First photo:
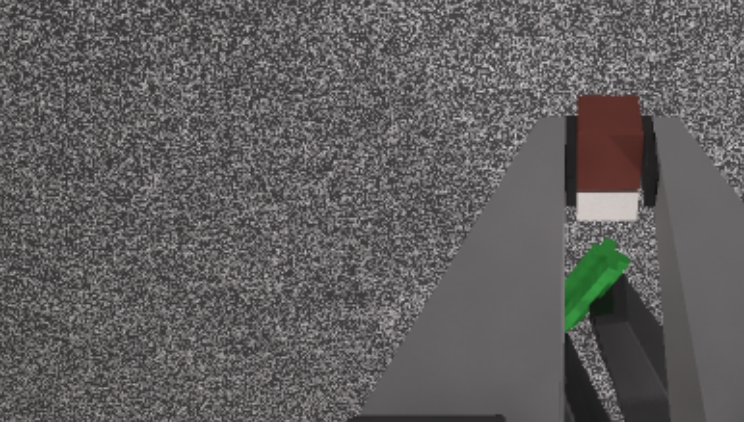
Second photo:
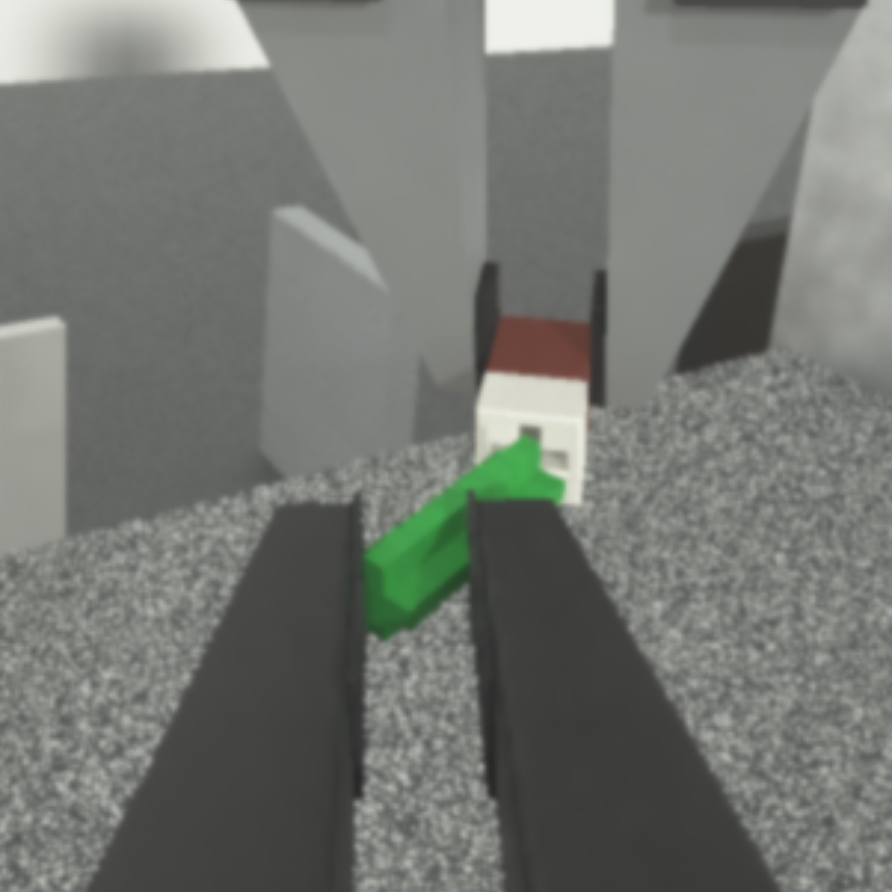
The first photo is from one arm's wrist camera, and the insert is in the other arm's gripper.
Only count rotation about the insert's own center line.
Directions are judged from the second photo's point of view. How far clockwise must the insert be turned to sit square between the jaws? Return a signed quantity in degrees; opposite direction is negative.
-0.9
